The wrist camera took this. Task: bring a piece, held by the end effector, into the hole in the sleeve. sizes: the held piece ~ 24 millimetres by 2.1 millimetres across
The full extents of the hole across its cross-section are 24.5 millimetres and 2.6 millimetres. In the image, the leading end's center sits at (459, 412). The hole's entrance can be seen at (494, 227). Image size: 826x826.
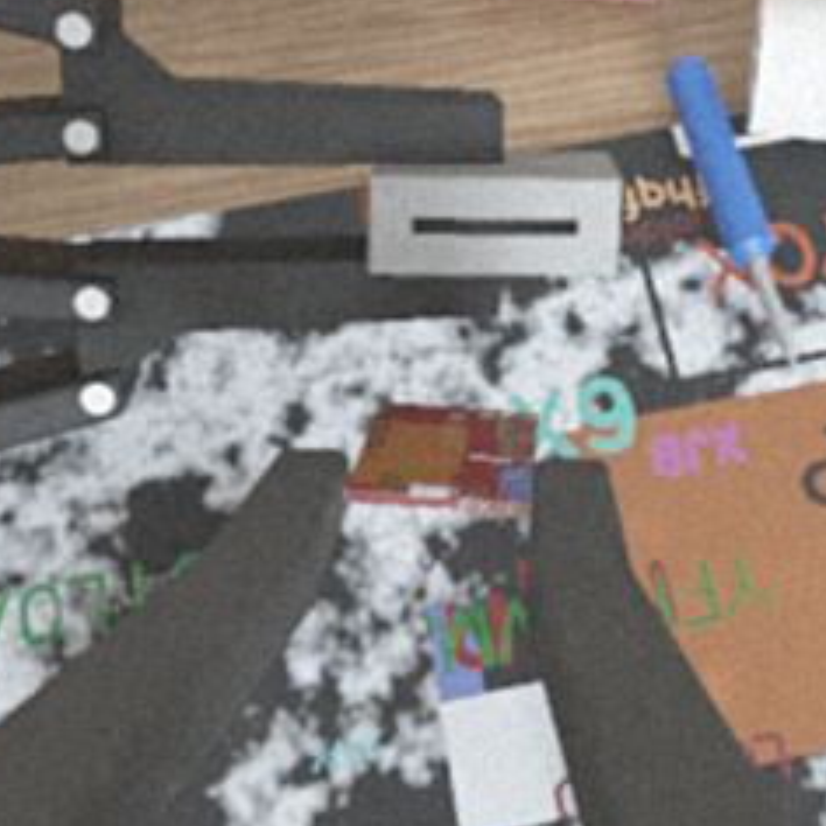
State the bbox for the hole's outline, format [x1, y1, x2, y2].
[410, 217, 578, 236]
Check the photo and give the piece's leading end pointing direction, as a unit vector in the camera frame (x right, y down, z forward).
[0.05, -0.25, 0.97]
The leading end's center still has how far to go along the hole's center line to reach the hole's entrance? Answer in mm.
Can't tell exactly when looking along the axis: probably 0 to 15 mm. A side view would settle it.
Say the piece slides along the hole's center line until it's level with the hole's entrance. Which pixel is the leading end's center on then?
(459, 410)
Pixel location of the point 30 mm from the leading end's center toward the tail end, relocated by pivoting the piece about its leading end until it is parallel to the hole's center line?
(457, 497)
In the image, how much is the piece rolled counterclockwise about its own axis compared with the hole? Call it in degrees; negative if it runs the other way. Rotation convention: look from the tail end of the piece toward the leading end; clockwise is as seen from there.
-3
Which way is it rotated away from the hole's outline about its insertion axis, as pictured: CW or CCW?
CW
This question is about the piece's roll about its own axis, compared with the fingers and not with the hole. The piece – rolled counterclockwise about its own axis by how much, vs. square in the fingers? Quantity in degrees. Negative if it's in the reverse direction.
-3
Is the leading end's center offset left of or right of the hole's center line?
Left
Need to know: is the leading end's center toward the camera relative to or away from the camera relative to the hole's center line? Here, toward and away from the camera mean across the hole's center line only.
Away
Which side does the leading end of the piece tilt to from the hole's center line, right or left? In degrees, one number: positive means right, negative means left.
4
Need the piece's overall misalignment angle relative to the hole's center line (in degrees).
4°
